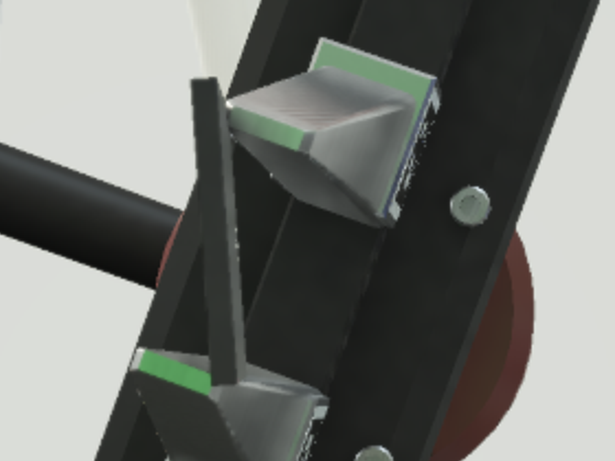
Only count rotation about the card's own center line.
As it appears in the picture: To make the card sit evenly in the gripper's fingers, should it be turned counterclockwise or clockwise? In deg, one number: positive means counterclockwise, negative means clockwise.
-24

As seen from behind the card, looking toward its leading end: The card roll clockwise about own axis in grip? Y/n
yes

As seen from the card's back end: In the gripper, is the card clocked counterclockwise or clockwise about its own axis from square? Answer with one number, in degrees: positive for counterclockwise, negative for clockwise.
-24
